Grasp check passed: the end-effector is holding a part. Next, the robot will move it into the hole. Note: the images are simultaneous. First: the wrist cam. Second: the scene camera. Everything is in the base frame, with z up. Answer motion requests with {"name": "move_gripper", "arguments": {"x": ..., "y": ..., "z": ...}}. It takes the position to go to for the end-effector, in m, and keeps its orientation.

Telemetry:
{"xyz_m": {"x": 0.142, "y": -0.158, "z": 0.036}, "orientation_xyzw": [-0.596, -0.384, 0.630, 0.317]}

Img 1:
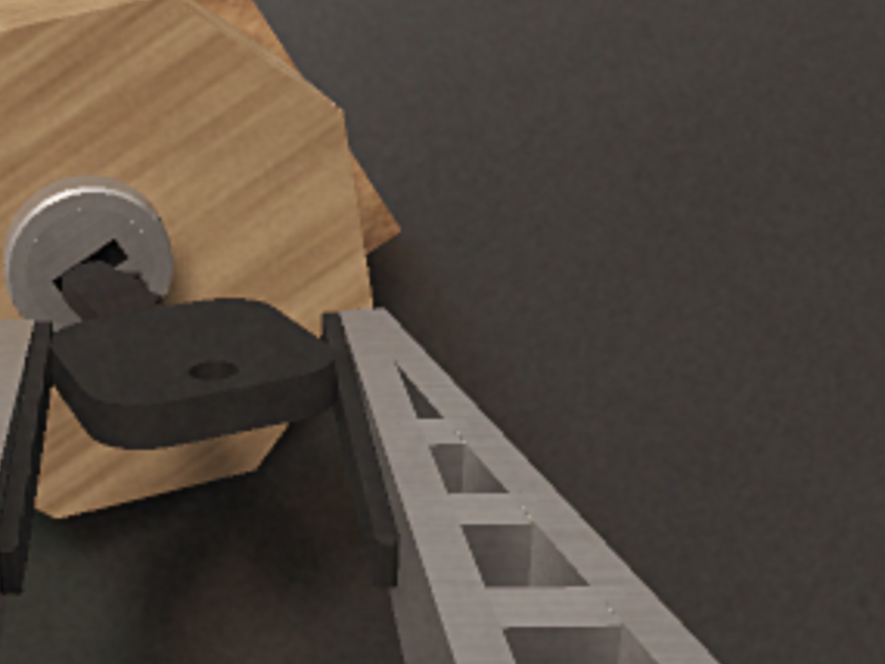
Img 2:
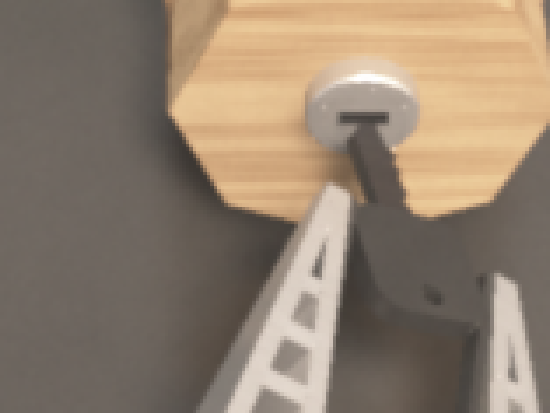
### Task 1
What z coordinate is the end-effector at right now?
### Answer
0.036
